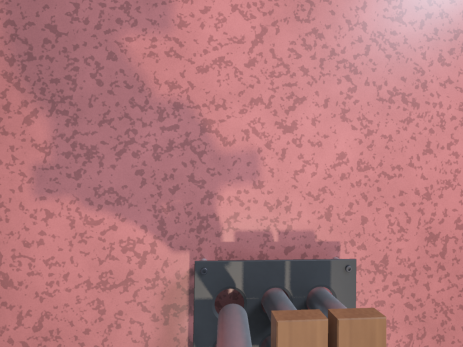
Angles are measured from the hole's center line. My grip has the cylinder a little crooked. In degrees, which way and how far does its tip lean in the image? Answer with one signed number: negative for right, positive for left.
-5°

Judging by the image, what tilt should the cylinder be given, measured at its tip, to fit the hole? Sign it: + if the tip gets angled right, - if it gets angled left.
-5°

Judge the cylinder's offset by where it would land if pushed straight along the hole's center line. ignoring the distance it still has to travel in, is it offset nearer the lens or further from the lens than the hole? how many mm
nearer the lens, 1.0 mm

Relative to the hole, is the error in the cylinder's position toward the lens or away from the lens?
Toward the lens
